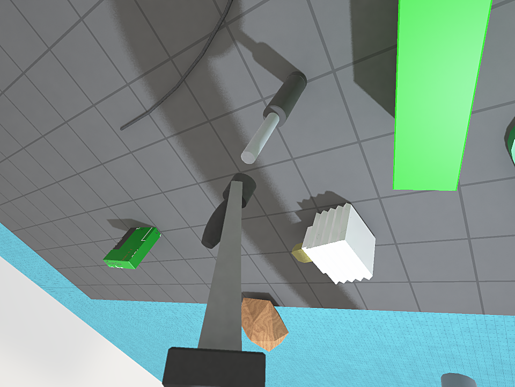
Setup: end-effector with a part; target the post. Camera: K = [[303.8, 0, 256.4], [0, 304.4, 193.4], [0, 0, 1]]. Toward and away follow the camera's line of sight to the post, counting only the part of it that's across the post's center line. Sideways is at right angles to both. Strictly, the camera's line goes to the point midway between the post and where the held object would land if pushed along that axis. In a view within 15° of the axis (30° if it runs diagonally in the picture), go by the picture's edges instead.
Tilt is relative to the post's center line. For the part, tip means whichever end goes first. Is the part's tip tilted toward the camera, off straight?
Yes.

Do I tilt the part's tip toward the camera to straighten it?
No.

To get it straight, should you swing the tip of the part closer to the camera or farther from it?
farther

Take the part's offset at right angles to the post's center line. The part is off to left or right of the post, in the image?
Right

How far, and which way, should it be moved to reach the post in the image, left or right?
5 mm left

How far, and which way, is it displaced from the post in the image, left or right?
5 mm right
